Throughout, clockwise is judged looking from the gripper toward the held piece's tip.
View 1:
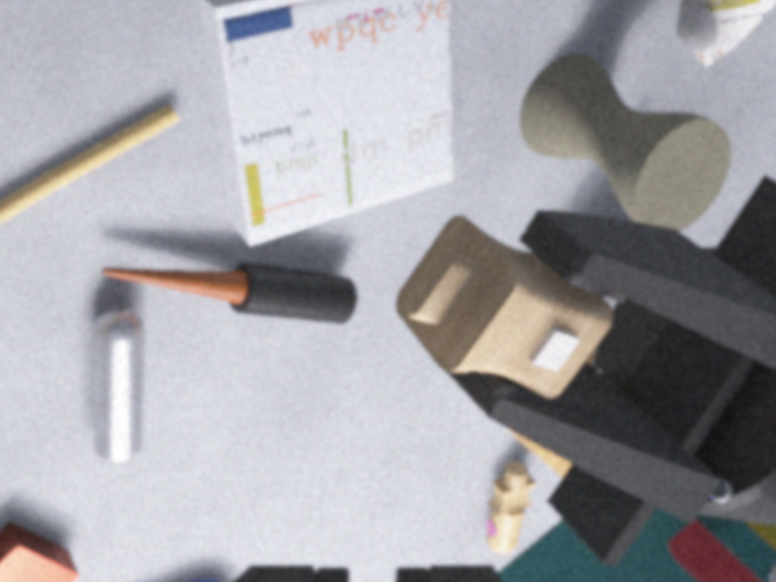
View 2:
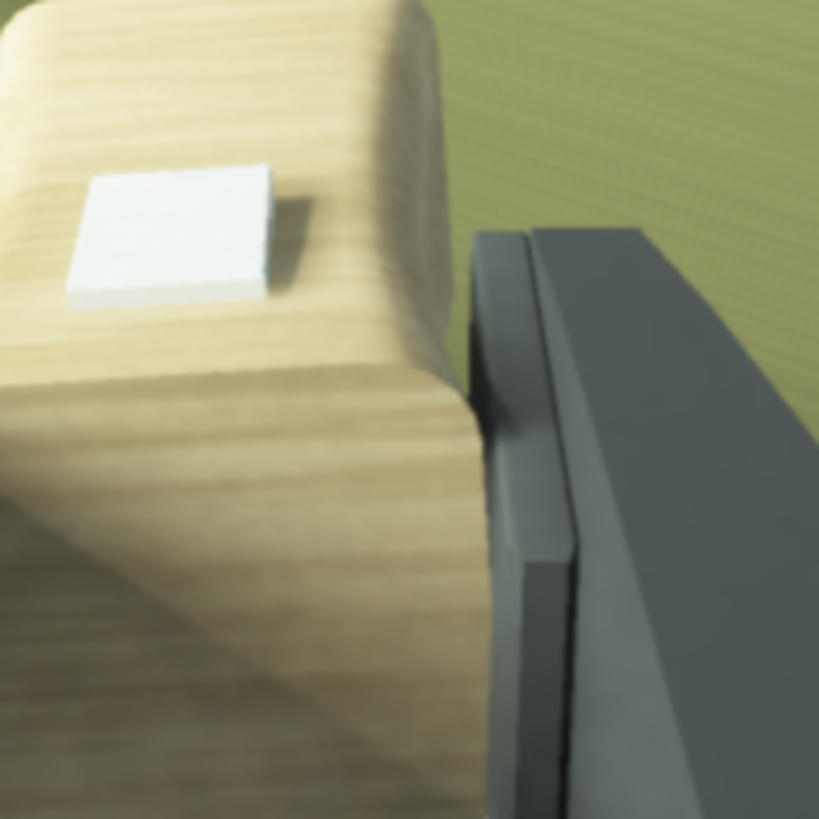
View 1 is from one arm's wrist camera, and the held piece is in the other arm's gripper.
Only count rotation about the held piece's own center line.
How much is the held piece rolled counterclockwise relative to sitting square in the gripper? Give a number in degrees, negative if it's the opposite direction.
4
